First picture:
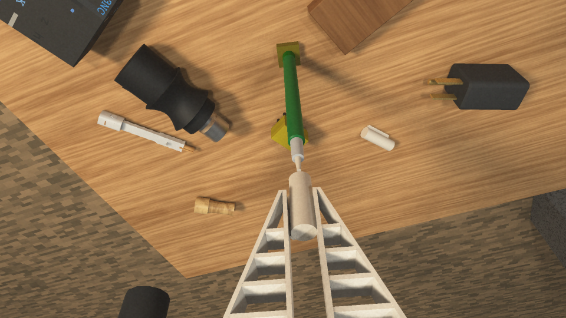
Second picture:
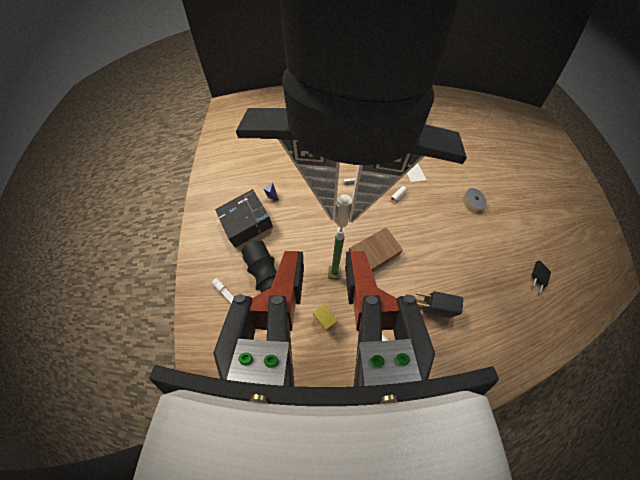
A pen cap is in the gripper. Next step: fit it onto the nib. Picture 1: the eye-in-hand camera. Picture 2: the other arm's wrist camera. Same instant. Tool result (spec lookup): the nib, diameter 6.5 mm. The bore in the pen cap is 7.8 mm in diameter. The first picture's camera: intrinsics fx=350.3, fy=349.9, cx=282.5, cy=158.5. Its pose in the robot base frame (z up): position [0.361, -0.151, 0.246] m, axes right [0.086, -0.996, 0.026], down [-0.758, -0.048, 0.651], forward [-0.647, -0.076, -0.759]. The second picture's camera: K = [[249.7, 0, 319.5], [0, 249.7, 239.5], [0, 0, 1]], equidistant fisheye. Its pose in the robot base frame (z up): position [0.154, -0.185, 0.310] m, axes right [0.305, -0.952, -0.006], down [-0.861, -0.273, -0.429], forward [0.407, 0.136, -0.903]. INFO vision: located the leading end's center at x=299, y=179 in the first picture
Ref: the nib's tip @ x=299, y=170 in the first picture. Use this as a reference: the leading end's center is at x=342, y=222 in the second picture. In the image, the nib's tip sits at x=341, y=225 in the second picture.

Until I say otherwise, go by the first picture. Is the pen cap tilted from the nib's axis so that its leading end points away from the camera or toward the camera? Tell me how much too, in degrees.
Away, 2.0°
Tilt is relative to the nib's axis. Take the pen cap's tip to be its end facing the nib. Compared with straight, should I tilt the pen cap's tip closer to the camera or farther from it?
Closer to the camera.
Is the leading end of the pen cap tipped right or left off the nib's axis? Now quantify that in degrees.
Right, 0.4°
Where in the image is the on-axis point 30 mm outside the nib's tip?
x=303, y=221
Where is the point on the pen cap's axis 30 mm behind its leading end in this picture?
x=304, y=232
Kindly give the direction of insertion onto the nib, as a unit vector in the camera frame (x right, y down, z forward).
[-0.03, -0.65, 0.76]
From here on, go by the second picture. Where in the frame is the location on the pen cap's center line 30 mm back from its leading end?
x=344, y=200
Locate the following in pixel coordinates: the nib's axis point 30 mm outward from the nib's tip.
x=344, y=206
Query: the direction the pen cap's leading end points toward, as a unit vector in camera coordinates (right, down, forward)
[0.01, 0.46, 0.89]
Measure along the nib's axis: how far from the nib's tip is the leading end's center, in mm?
5.9 mm
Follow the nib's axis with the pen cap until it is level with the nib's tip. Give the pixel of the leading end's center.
x=341, y=225
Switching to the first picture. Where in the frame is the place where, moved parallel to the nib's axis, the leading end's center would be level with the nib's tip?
x=299, y=170
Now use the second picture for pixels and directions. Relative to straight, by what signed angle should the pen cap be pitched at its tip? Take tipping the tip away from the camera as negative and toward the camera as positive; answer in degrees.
-2.0°
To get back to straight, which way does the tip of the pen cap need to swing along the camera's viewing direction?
Away from the camera
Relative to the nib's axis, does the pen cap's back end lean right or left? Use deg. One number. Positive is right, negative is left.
-0.5
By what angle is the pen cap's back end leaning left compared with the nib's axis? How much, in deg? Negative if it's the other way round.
+0.5
